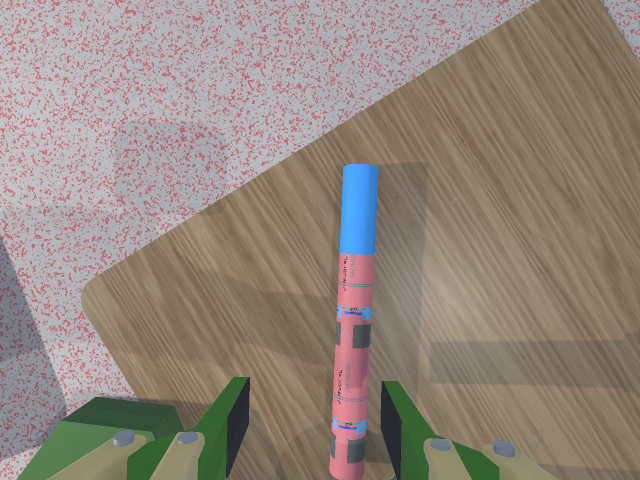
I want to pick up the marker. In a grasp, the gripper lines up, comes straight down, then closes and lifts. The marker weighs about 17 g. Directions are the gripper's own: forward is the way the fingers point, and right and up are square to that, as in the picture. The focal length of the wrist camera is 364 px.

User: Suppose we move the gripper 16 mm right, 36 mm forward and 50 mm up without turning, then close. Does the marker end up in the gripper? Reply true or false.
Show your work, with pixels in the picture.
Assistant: Open fingertips: [302, 259] and [405, 262]
Their height above the table: 8 mm
Way in: clear.
The fingers overlap it by 9 mm from their tips.
Width at the pads: 15 mm
Once gripped, the pads press on it head-on.
Weight: about 17 g
Center of mass: [353, 317], 27 mm horizontally from the middle of where it's gripped
The pads can hold that.
Answer: true

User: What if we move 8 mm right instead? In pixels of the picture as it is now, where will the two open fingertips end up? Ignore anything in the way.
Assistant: [271, 401] and [402, 405]

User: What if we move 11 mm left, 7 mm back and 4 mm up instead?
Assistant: [215, 396] and [353, 399]

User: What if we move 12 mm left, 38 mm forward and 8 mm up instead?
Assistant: [240, 348] and [342, 351]

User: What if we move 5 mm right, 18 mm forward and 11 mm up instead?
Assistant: [270, 354] and [385, 357]

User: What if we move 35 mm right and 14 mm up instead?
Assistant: [347, 365] and [478, 369]

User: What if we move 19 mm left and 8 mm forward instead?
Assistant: [203, 390] and [327, 394]

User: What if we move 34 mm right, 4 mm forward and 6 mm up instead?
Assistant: [341, 383] and [468, 386]
